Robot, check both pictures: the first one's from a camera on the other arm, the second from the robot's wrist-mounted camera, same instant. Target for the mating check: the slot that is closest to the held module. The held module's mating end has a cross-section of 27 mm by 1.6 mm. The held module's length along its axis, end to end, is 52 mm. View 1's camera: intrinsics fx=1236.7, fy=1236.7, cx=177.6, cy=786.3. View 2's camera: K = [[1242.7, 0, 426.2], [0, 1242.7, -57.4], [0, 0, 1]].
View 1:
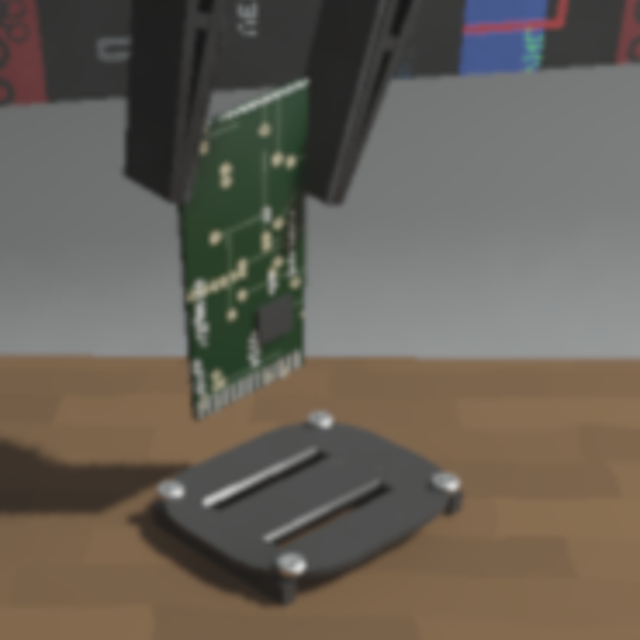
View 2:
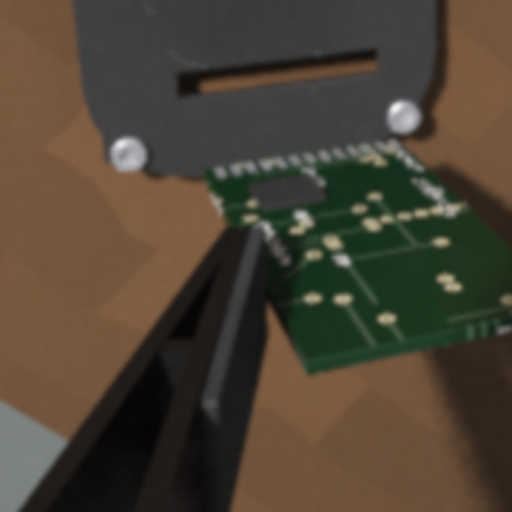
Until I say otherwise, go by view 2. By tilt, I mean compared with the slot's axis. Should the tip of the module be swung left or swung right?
It should be swung right.
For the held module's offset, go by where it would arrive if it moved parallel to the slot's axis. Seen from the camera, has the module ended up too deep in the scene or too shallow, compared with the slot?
Too deep
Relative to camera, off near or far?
Far
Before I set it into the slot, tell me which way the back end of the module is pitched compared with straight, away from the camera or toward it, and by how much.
Toward the camera by 3°
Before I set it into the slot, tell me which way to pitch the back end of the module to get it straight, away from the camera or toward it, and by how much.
Away from the camera by 3°
